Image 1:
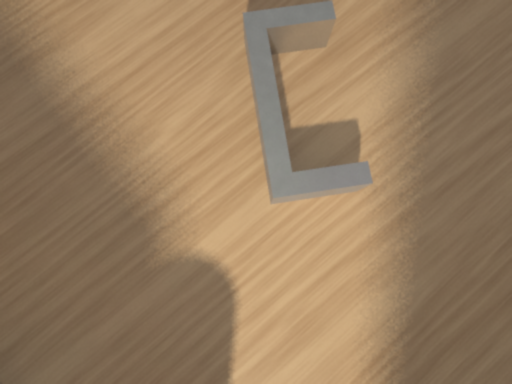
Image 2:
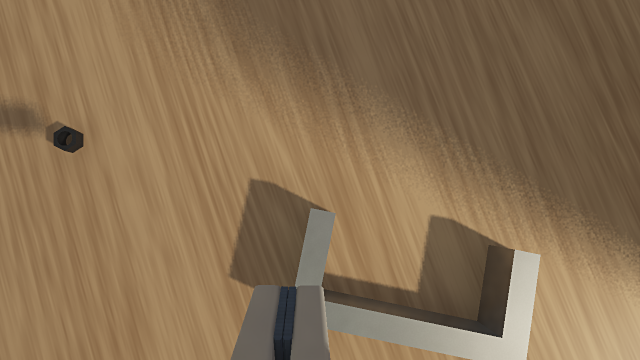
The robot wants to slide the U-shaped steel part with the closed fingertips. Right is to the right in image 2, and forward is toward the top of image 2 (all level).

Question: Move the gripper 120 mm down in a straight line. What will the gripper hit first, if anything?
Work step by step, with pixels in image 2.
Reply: Path of the gripper's tip: [289, 304] to [305, 256]
Height above the table: 139 mm to 19 mm
After 102 mm, a finger hits the U-shaped steel part at [319, 270].
Answer: The U-shaped steel part
